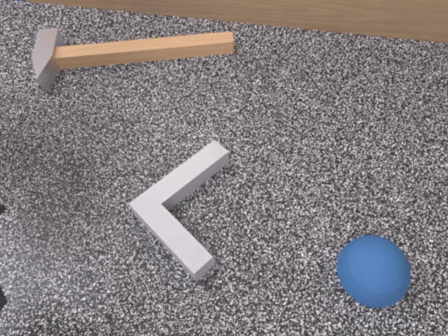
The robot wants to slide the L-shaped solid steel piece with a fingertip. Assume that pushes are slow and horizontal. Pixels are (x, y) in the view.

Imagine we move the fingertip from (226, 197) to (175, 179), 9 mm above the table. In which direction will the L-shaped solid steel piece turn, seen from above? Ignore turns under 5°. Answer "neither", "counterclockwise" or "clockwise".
counterclockwise
